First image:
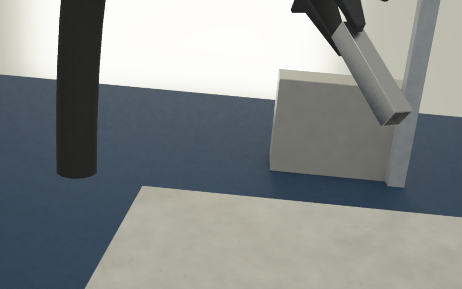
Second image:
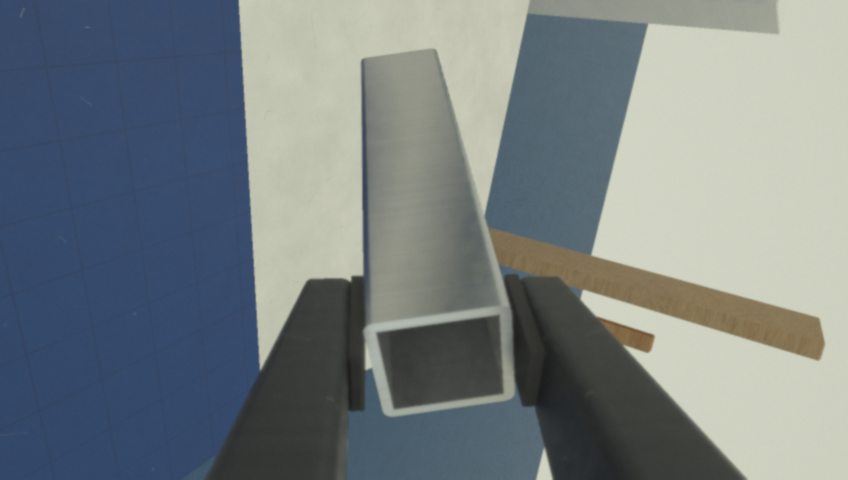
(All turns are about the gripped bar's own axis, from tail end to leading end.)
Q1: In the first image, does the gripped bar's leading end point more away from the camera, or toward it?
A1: Toward
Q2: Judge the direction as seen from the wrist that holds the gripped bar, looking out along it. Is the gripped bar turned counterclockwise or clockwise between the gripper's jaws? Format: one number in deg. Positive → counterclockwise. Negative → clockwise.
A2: 9
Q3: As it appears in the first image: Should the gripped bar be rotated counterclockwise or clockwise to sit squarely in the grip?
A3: Counterclockwise
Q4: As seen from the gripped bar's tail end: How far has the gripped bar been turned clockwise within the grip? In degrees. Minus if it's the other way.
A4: -9
